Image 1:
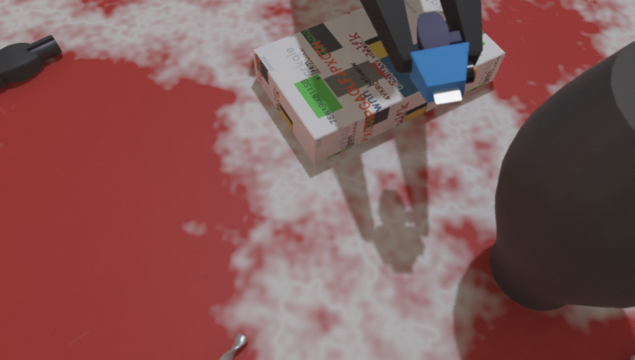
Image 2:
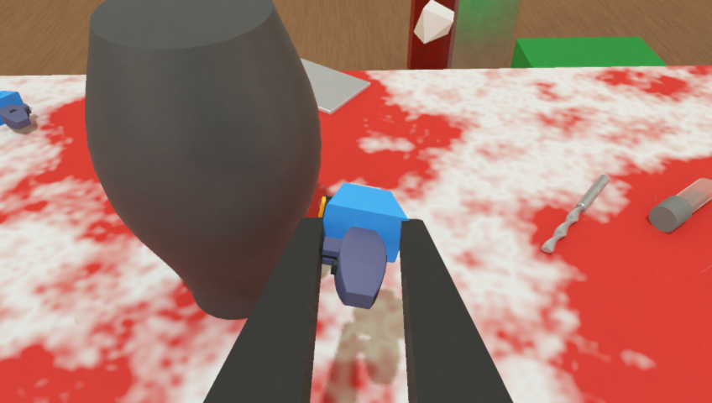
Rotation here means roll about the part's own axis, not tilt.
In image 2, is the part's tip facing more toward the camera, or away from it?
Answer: Away
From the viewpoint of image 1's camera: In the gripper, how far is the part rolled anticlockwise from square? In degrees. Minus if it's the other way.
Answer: 11.4
